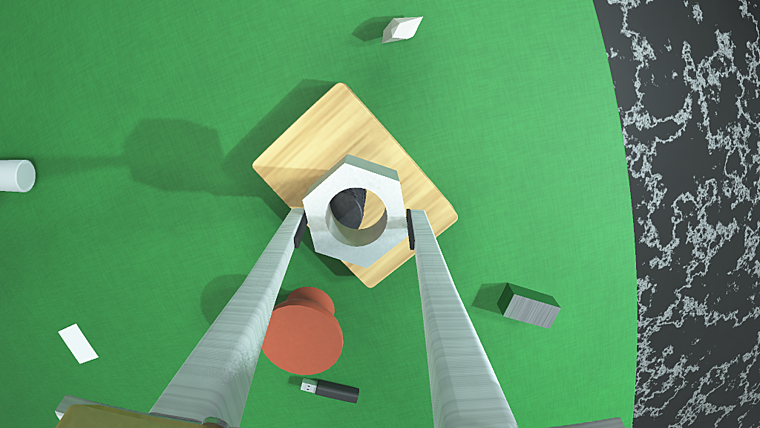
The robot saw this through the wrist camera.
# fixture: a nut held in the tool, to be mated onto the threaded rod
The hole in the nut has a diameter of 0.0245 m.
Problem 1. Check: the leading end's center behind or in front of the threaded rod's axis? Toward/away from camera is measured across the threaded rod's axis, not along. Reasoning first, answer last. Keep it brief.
Leading end at (357, 202), threaded rod at (338, 215)
Gap along the axis ≈ 17.0 mm
Pushed straight on, it lands at (359, 193)
Its miss has a component of 27.1 px toward the viewer
Scale that way ≈ 2.0 px/mm
Offset = 27.1 / 2.0 = 13.6 mm
Answer: in front

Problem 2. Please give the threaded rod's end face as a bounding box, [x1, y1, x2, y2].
[316, 194, 361, 236]

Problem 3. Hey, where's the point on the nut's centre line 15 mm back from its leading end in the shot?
(356, 213)

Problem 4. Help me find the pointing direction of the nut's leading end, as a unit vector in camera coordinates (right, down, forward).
[-0.01, -0.31, 0.95]

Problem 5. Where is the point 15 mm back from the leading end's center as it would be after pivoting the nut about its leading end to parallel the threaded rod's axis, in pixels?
(355, 213)
